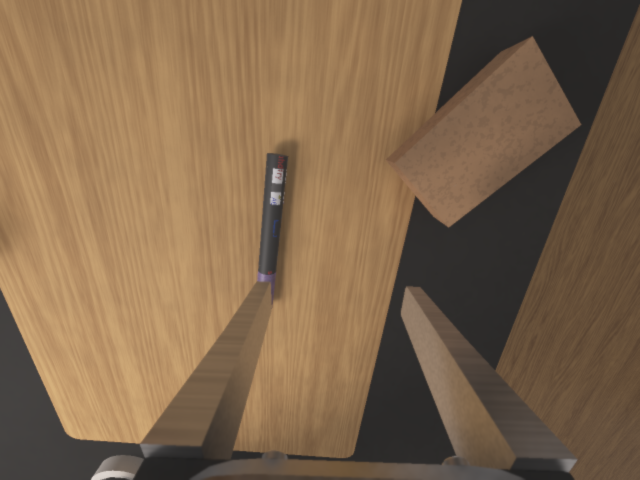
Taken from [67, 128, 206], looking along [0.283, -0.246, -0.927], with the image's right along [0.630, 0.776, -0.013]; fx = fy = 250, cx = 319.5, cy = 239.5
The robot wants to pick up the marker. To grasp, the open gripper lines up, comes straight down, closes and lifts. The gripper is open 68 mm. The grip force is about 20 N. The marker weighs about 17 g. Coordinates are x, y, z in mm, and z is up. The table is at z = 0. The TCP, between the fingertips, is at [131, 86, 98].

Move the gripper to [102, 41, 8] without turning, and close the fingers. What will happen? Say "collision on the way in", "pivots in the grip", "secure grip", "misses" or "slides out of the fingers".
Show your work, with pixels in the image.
Open fingertips: [230, 239] and [309, 241]
Their height above the table: 8 mm
Way in: clear.
The fingers overlap it by 8 mm from their tips.
Width at the pads: 17 mm
Once gripped, the pads press on it head-on.
Weight: about 17 g
Center of mass: [269, 240], 0 mm horizontally from the middle of where it's gripped
The pads can hold that.
Answer: secure grip
